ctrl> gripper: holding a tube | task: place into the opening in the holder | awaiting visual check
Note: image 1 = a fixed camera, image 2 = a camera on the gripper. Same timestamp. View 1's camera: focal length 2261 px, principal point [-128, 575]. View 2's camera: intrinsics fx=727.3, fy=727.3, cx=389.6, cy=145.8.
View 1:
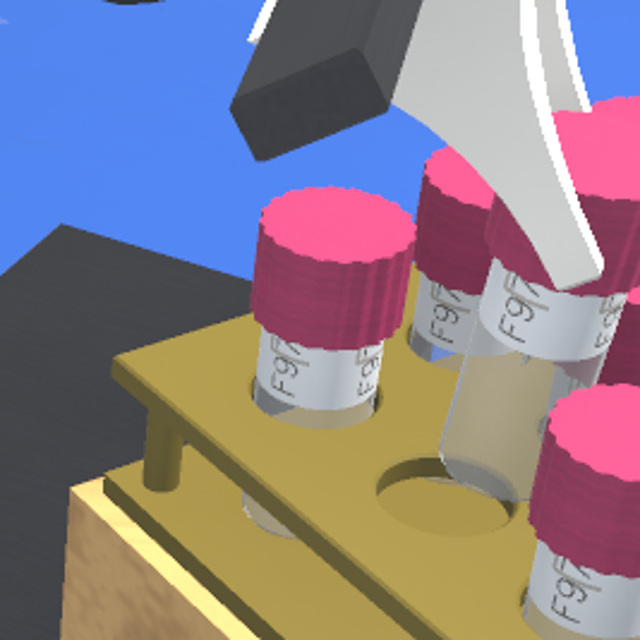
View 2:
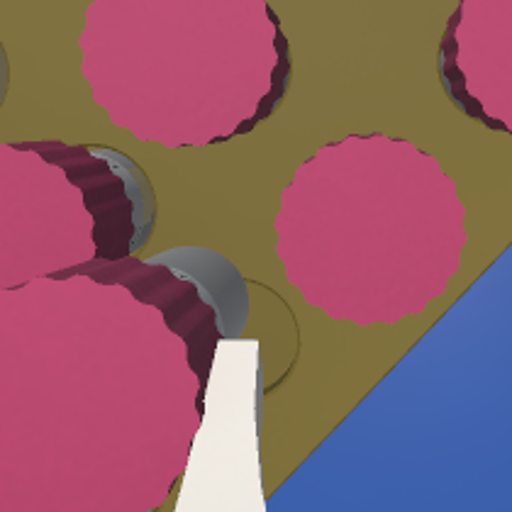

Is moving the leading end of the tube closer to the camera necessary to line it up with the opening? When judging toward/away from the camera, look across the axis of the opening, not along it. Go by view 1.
Yes

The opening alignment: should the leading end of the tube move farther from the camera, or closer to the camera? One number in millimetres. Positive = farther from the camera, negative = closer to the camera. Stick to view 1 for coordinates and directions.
-5

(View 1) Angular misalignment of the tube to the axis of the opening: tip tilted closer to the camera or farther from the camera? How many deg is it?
Farther, 1.5°

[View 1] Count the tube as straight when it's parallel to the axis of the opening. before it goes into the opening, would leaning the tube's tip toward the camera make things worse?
no

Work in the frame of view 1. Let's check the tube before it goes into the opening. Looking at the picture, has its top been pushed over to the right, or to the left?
Right

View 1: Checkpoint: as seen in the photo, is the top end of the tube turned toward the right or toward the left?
right
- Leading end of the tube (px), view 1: [499, 466]
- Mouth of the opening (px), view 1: [445, 493]
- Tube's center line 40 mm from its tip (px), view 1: [591, 178]
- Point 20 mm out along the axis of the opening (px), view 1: [472, 352]
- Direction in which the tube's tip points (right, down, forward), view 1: [-0.07, 0.75, 0.66]
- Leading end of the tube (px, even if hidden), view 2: [190, 304]
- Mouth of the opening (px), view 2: [234, 342]
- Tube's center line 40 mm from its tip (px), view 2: [79, 397]
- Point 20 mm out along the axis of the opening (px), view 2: [201, 401]
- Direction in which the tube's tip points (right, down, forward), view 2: [-0.07, 0.04, 1.00]
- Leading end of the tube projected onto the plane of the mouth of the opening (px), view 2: [193, 300]
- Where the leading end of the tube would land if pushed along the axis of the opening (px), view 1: [497, 477]
